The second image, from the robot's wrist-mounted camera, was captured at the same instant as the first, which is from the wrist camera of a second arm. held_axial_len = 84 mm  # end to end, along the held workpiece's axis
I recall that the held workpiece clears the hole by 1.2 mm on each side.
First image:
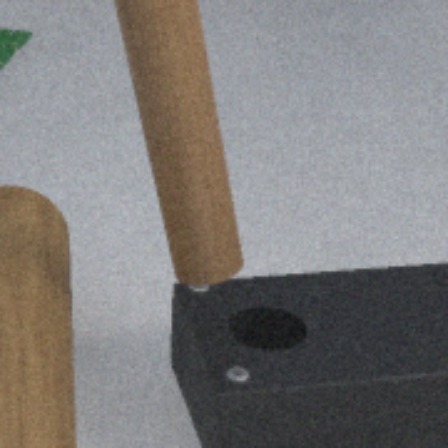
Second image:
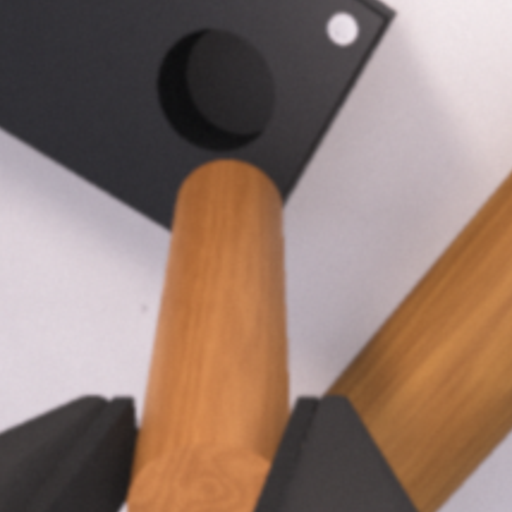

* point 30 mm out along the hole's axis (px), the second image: [174, 113]
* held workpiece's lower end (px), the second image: [230, 211]
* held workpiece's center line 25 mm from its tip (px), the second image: [226, 275]
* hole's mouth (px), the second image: [216, 91]
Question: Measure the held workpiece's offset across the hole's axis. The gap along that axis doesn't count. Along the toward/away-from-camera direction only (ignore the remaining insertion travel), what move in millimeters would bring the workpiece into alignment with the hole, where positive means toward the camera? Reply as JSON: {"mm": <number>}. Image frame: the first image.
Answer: {"mm": 9.4}
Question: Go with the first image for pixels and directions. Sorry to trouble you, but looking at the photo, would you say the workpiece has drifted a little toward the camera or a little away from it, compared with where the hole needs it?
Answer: away
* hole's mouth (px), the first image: [267, 327]
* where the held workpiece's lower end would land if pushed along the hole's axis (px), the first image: [207, 303]
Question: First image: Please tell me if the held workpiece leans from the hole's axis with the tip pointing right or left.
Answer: right
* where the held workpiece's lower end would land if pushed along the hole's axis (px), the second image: [240, 199]
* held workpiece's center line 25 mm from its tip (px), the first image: [189, 169]
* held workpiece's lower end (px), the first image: [209, 268]
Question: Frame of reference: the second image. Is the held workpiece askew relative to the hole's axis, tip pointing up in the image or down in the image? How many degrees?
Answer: up, 10.6°
